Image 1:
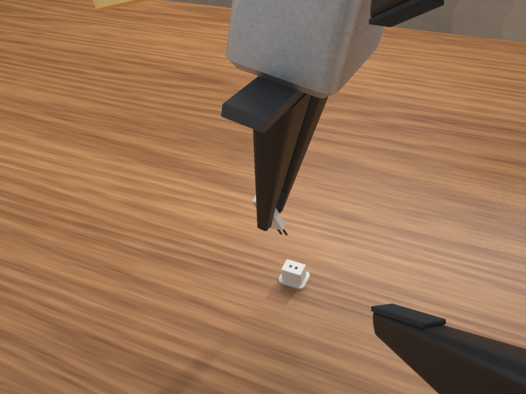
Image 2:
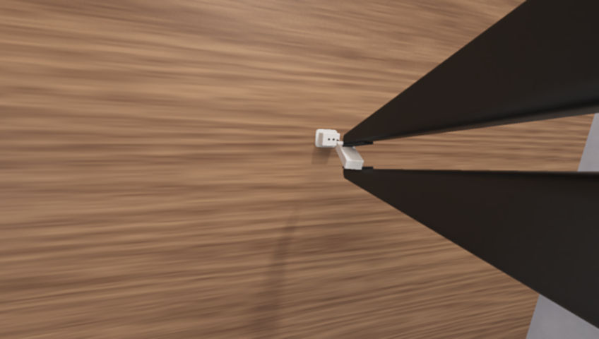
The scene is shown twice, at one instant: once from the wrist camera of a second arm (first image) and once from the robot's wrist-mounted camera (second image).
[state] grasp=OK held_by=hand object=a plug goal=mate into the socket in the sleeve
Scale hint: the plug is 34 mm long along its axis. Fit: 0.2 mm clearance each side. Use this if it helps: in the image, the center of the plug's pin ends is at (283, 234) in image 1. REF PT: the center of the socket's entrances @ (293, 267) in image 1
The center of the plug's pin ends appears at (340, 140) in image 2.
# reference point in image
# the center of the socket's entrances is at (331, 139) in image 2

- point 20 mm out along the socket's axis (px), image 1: (291, 244)
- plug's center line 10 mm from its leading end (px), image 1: (277, 224)
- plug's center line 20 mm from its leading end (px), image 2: (347, 153)
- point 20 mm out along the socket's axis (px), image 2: (344, 142)
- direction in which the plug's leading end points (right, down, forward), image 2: [-0.02, -0.44, 0.90]
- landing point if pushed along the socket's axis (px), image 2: (324, 137)
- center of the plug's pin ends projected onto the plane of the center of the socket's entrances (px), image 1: (286, 262)

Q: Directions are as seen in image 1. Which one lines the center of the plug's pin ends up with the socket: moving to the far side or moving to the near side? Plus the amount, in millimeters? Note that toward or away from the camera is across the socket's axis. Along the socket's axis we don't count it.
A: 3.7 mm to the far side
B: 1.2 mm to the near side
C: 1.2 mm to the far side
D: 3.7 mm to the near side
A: D

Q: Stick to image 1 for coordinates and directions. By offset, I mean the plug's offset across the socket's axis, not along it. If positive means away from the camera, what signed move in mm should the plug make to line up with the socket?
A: -3.7 mm

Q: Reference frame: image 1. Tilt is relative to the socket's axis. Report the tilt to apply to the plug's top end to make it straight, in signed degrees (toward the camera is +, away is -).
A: -7°

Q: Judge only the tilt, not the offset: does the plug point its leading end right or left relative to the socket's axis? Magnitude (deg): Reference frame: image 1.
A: 18 degrees right

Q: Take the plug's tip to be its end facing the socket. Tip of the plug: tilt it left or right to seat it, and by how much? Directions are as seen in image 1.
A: Left by 18°

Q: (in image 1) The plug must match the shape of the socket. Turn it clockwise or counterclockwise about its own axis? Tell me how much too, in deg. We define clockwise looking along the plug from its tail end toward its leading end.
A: Can't tell exactly from this view: somewhere between 20 degrees clockwise and 15 degrees counterclockwise. A closer look or another angle would help.
